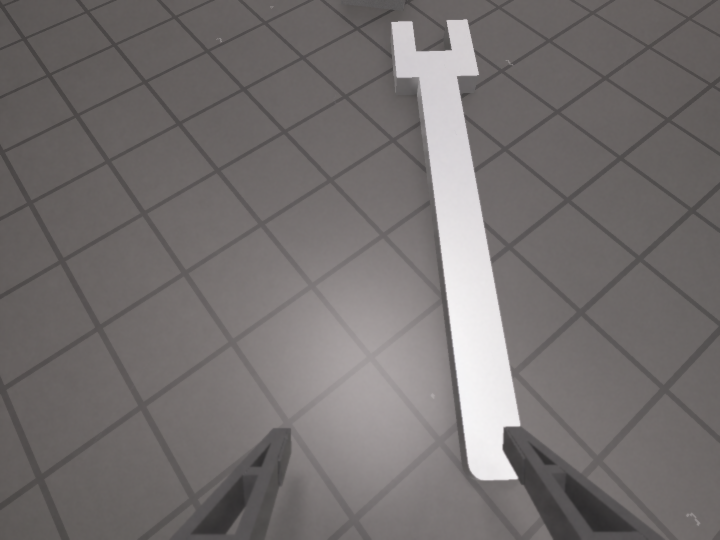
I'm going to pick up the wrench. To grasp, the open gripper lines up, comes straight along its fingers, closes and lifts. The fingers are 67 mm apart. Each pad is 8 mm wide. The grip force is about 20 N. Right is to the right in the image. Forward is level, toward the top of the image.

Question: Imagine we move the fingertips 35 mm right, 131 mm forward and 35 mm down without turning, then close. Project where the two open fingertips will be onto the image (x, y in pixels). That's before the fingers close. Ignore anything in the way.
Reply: [385, 177] and [513, 175]

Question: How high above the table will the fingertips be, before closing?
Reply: 8 mm

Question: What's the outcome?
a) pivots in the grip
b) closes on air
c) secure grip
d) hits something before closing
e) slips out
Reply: c
